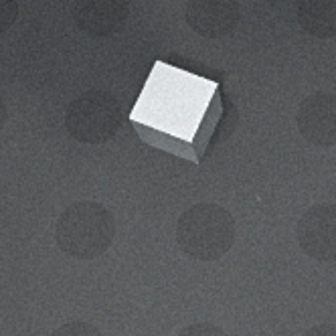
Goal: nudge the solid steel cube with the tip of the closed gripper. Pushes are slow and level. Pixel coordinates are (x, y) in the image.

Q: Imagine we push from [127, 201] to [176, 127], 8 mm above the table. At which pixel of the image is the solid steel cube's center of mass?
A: [178, 114]

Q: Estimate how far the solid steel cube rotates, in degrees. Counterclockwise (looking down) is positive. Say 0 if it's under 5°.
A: 0
